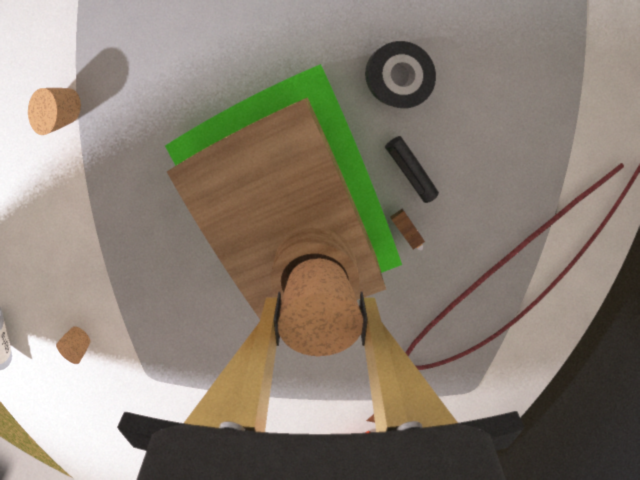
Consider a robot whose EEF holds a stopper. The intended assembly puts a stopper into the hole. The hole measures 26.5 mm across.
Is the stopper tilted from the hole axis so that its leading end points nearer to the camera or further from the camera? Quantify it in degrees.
0°

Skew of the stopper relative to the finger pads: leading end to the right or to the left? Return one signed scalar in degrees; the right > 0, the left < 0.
-3

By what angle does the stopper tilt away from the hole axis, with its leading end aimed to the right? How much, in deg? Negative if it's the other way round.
-3

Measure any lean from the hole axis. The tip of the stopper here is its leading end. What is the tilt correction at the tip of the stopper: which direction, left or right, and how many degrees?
Right, 3°

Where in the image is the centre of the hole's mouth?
(314, 283)

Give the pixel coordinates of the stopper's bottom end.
(317, 284)

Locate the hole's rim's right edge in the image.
(348, 283)

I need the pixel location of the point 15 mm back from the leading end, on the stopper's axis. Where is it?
(319, 308)

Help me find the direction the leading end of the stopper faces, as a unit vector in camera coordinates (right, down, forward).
[-0.05, -0.44, 0.90]

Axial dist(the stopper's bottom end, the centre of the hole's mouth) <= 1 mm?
Yes

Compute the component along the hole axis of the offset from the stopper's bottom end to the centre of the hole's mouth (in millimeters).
1

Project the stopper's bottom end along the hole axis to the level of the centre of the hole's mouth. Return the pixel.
(317, 283)
